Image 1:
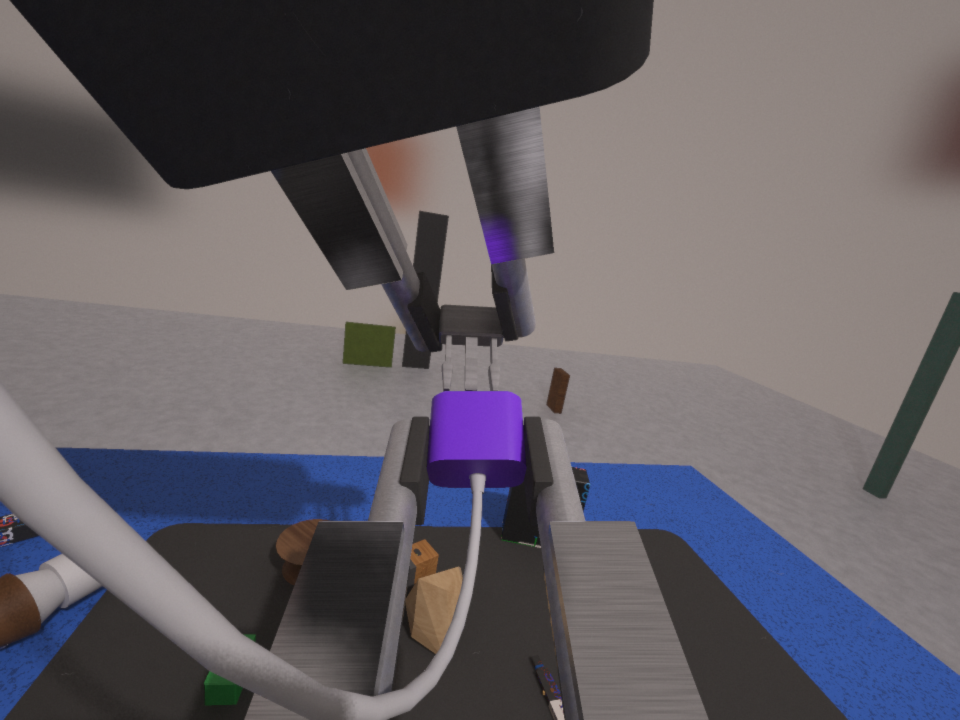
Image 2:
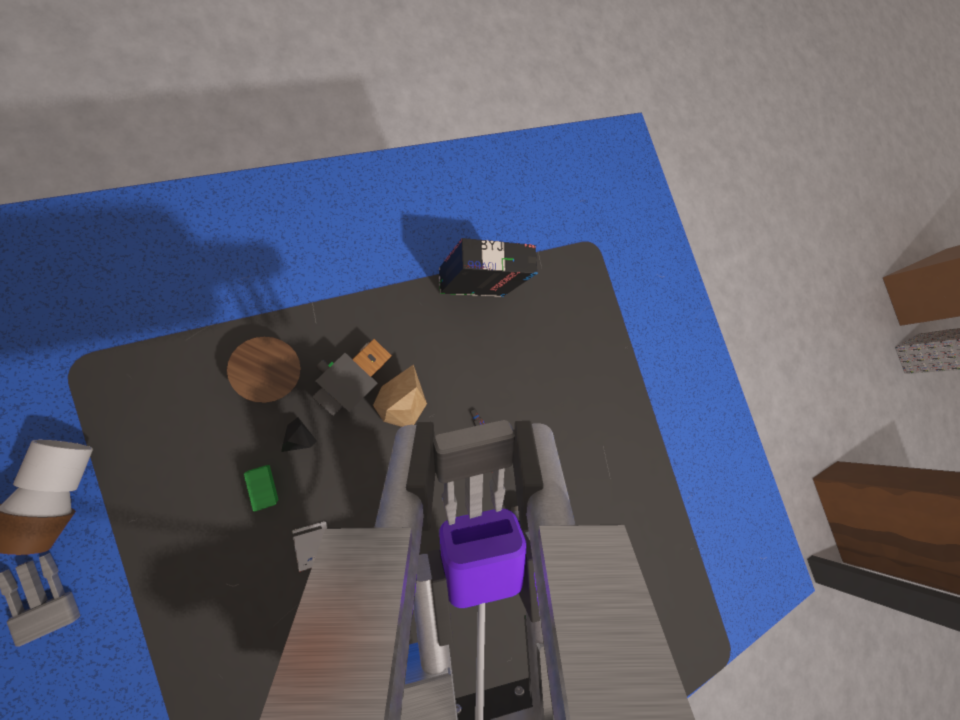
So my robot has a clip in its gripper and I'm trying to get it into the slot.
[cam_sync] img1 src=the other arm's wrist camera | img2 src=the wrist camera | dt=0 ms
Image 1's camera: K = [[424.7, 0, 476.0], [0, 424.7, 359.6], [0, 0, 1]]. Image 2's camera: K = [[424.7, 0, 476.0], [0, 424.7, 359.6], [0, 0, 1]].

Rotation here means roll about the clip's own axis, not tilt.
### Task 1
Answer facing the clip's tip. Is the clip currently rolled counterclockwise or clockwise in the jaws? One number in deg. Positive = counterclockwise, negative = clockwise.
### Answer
-18

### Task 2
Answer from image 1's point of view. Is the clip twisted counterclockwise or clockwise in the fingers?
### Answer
clockwise

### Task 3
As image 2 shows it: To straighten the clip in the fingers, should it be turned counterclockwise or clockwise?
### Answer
clockwise

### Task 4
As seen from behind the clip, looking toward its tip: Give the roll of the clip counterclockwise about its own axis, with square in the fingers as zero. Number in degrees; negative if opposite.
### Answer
18
